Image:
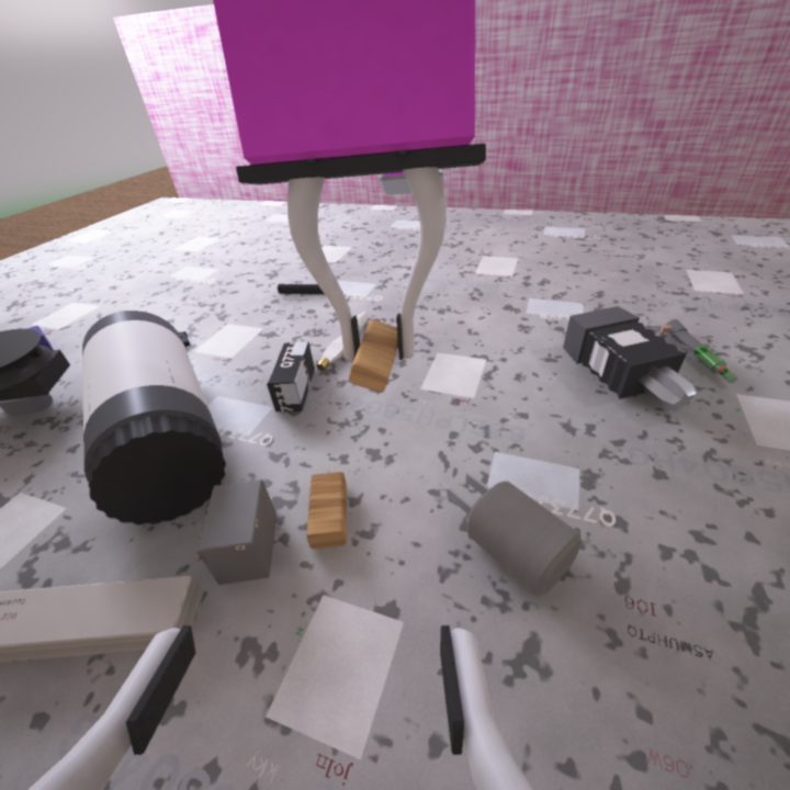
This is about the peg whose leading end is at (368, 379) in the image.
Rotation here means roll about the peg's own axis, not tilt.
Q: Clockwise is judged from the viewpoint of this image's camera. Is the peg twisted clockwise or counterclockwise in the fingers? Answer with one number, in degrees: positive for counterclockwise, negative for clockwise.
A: -20.4
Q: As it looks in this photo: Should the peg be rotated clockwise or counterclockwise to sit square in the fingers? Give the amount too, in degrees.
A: counterclockwise, 20.4 degrees
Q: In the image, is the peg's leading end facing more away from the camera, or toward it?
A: toward
